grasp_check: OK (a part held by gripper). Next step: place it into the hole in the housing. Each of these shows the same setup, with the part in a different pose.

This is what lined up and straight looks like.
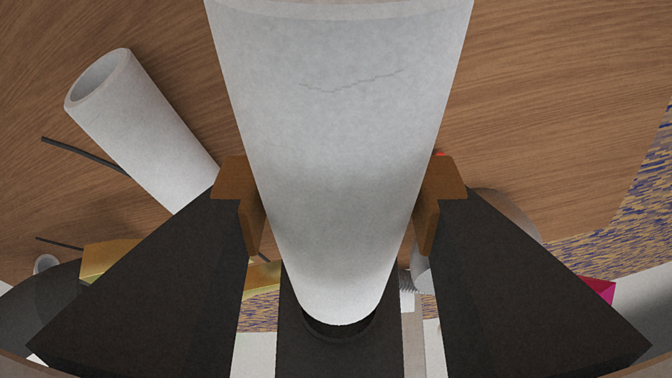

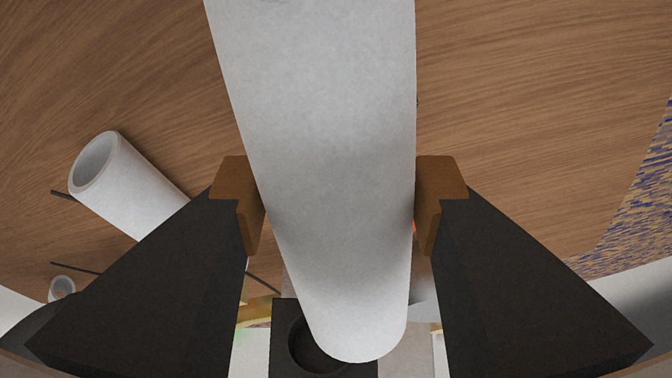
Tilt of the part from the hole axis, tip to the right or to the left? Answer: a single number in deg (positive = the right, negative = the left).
5
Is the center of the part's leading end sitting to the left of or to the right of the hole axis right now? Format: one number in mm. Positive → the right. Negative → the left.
18.2
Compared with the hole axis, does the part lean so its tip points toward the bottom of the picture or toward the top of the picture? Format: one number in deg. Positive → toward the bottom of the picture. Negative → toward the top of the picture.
16
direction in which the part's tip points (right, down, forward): [0.11, 0.76, 0.65]
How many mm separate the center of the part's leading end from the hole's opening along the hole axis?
Can't tell exactly from nearly end-on: about 53 to 73 mm. A side view would settle it.

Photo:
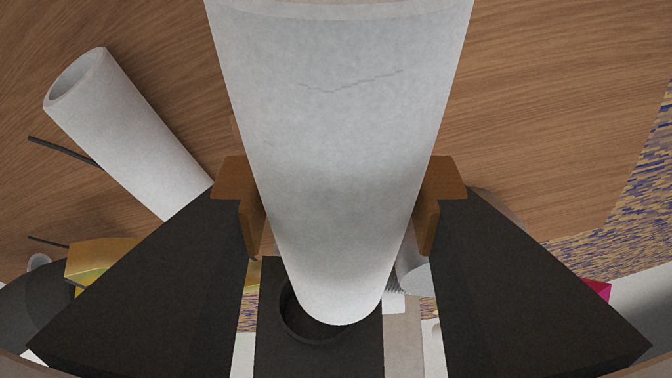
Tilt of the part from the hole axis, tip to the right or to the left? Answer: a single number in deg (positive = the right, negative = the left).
0
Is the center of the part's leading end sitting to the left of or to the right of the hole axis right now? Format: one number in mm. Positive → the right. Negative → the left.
9.5
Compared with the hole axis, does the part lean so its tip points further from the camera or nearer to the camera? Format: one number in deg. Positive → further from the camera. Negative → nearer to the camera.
0
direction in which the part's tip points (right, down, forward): [0.00, 0.56, 0.83]
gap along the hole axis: 25.9 mm

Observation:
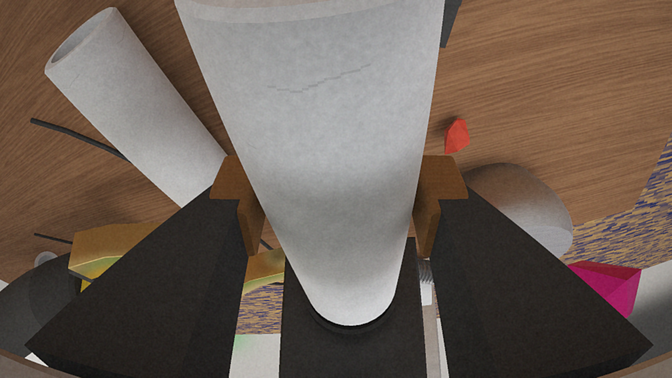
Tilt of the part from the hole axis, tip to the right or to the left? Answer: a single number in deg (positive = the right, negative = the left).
2
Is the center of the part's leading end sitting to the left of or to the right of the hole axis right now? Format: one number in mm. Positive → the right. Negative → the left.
0.0
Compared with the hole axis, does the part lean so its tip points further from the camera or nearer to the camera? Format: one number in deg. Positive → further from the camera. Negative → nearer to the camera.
0
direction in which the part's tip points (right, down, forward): [0.07, 0.57, 0.82]
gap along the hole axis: 7.3 mm

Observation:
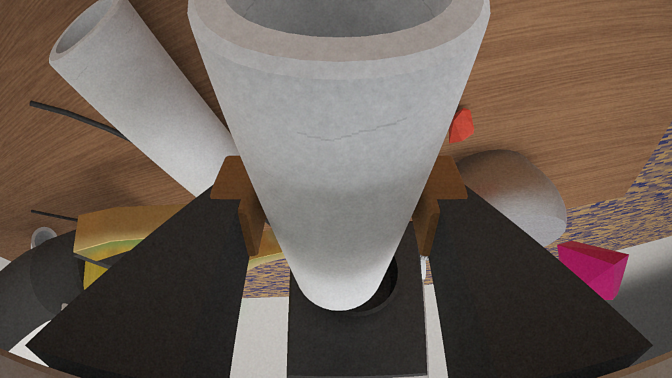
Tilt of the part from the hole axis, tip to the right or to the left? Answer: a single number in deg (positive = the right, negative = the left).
0
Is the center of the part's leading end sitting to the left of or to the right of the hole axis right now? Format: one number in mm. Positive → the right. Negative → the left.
-7.3
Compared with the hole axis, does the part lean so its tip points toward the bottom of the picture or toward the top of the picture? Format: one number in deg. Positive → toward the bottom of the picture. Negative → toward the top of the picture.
0
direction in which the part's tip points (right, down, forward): [0.00, 0.48, 0.88]
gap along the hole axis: 10.4 mm

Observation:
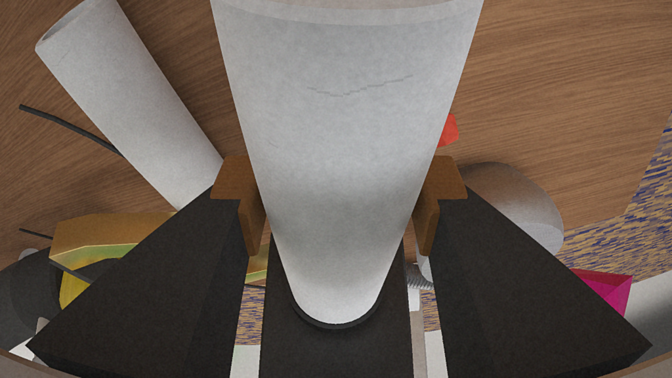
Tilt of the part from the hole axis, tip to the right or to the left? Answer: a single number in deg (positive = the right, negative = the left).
-1
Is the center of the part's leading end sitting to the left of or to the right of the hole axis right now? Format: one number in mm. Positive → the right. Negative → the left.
0.2
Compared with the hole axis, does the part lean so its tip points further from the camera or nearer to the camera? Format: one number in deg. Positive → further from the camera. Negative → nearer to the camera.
3
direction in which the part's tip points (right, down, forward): [-0.02, 0.56, 0.83]
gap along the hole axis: 1.6 mm

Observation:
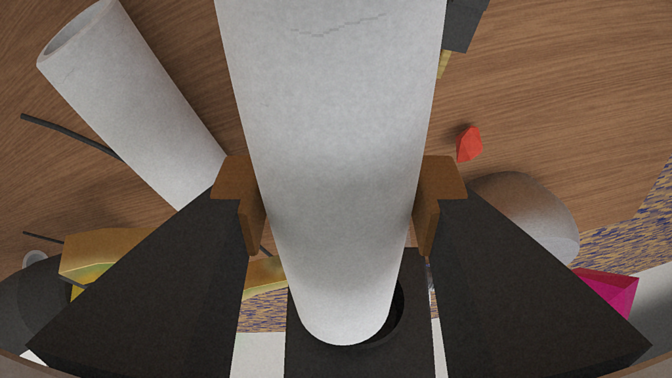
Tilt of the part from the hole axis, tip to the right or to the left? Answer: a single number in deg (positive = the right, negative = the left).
2
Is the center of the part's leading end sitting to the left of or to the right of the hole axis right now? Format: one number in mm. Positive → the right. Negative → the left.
-6.0
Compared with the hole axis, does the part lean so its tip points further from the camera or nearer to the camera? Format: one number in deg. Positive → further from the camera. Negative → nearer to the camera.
-8
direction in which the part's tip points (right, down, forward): [0.03, 0.67, 0.74]
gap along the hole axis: 4.6 mm

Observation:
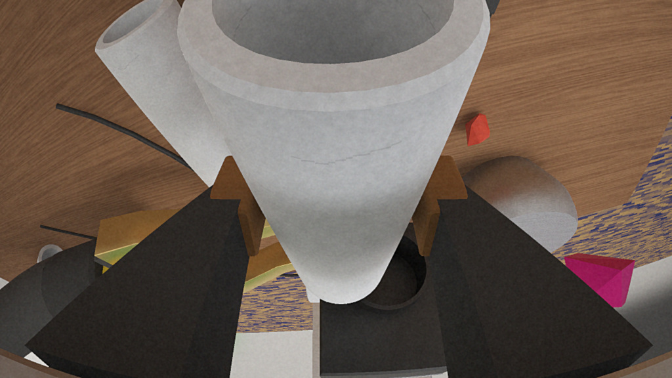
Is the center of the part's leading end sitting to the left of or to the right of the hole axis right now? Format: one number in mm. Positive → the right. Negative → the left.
-18.9
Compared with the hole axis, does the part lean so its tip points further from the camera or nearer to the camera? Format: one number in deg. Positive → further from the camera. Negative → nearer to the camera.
8
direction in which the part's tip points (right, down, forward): [0.01, 0.44, 0.90]
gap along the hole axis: 13.1 mm
